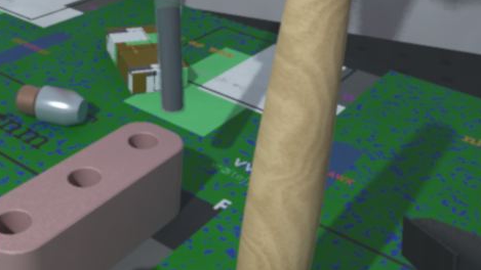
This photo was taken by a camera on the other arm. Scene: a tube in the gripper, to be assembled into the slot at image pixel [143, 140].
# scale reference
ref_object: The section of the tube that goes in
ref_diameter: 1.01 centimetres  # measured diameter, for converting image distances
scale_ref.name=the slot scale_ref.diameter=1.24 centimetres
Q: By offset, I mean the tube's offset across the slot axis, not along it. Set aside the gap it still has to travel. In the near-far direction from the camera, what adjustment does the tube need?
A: Move it nearer the camera.
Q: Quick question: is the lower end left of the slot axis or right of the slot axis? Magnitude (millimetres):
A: right, 12 mm
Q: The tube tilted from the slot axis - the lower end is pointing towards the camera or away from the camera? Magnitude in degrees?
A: towards, 8°
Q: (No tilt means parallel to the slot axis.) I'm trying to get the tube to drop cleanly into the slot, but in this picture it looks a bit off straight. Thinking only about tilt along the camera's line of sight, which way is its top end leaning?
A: Away from the camera
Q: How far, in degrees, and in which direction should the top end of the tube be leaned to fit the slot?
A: 5° to the right
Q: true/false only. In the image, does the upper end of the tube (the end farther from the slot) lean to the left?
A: true
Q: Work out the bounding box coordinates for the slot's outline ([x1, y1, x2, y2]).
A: [127, 132, 158, 148]
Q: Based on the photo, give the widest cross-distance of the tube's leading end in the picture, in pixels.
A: 22 px
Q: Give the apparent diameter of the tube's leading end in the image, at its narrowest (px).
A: 8 px
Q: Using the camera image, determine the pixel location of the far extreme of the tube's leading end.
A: (173, 106)
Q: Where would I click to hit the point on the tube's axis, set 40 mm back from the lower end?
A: (168, 12)
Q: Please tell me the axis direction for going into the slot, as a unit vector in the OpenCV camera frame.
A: [-0.05, 0.85, 0.52]
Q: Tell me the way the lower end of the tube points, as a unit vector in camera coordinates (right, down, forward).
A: [0.04, 0.92, 0.39]
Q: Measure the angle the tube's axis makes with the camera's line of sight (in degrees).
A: 69°
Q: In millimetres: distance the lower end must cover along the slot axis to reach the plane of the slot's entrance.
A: 12 mm
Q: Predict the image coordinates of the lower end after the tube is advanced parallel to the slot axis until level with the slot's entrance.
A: (171, 135)
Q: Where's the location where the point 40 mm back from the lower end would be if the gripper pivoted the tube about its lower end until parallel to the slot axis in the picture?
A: (177, 17)
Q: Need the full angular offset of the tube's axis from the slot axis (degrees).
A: 10°
